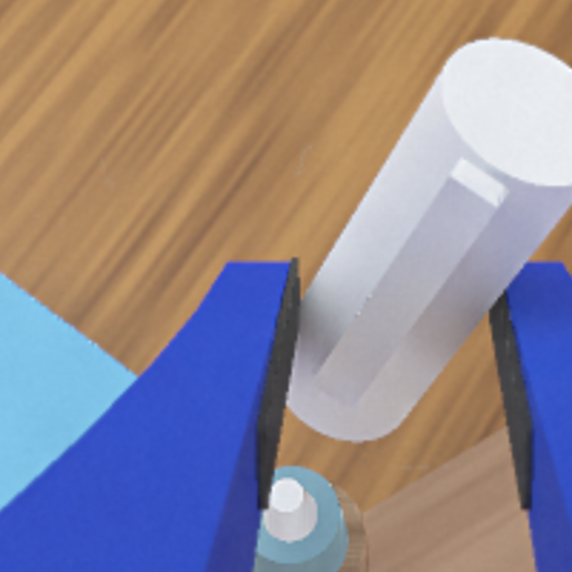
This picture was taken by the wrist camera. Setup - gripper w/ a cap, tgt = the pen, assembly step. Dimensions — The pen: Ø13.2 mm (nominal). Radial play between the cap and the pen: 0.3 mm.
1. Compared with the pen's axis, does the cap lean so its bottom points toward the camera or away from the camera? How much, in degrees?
8° toward
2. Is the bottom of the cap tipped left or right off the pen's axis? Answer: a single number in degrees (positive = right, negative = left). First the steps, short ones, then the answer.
Bottom at [342, 375]
30 mm back along its center line: [453, 215]
If it were straight, that would be at [332, 256]
The difference has a component of 128.8 px right
At about 10.85 px/mm, that's 128.8 / 10.85 = 11.9 mm
Its top leans asin(11.9 / 30) = 23° that way, so its bottom points left
Answer: -23
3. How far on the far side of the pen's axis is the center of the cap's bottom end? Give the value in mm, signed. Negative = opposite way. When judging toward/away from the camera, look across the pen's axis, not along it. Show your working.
Bottom at [342, 375], pen at [286, 495]
Gap along the axis ≈ 17.8 mm
Pushed straight on, it lands at [347, 430]
Its miss has a component of 54.7 px away from the camera
Scale that way ≈ 8.31 px/mm
Offset = 54.7 / 8.31 = 6.6 mm
Answer: 6.6
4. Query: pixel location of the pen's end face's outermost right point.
[303, 492]
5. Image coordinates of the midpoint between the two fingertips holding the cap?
[394, 289]
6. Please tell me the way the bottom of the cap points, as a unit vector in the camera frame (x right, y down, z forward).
[-0.37, 0.57, 0.73]
